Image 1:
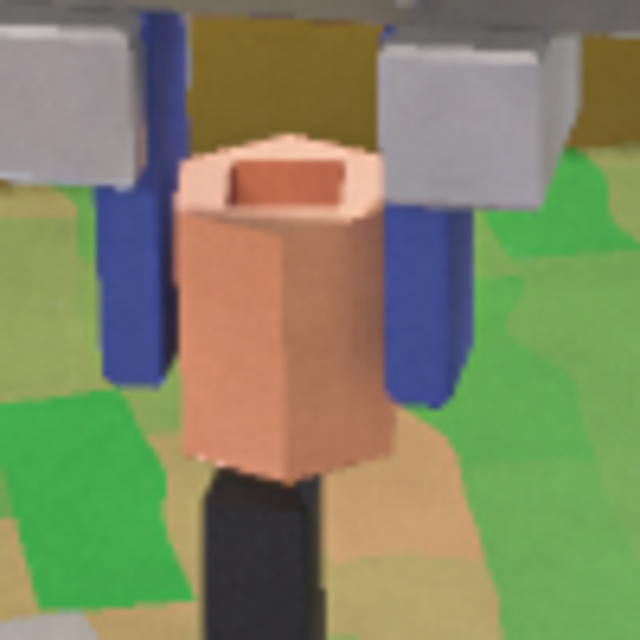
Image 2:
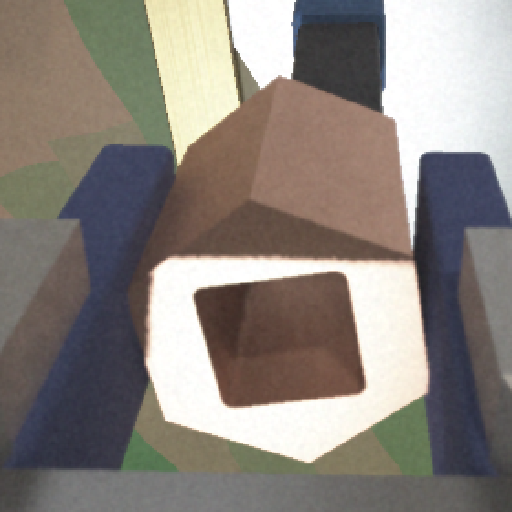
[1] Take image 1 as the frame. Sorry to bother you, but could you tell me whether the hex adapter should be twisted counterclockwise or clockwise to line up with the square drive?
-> Clockwise
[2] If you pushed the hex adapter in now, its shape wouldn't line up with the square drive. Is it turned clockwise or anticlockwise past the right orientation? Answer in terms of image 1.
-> It's turned anticlockwise past it.
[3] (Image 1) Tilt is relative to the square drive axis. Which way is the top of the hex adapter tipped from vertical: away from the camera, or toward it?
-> toward
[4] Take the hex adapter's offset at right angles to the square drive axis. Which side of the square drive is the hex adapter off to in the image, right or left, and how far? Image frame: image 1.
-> Right, 3 mm
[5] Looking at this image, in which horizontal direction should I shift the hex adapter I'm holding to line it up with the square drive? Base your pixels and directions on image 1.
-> To the left.
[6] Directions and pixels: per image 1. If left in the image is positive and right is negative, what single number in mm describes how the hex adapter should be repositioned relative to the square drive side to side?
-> +3 mm
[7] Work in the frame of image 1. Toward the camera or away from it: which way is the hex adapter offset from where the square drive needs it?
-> Toward
